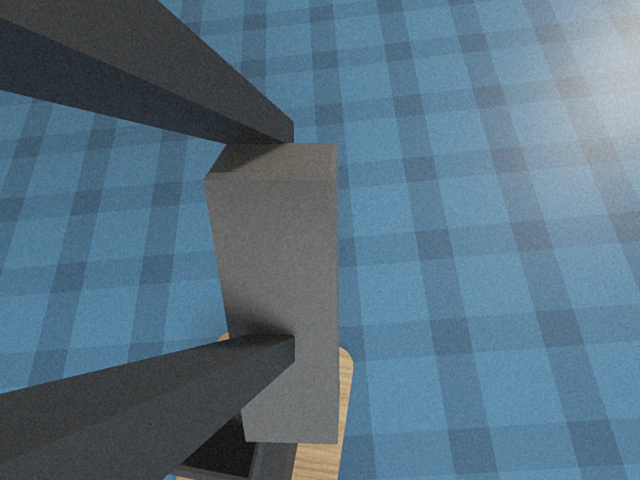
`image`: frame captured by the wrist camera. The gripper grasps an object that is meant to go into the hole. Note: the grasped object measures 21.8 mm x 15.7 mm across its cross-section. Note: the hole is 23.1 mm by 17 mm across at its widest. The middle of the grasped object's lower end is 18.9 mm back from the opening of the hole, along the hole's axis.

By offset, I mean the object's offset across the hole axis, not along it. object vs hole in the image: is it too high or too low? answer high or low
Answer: high
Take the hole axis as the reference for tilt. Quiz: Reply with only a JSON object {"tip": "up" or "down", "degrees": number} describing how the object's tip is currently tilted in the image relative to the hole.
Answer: {"tip": "down", "degrees": 29}
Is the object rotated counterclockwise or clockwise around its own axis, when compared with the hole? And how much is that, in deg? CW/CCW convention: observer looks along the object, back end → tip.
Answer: counterclockwise, 9°
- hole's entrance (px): (215, 438)
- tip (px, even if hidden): (295, 417)
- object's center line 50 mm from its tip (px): (282, 248)
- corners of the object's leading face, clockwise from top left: (260, 394), (336, 396), (334, 443), (250, 440)
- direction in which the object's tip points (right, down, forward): [0.03, 0.86, 0.52]
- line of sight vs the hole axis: 19°
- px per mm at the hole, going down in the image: 3.8
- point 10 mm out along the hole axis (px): (205, 432)
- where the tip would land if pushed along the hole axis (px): (305, 429)
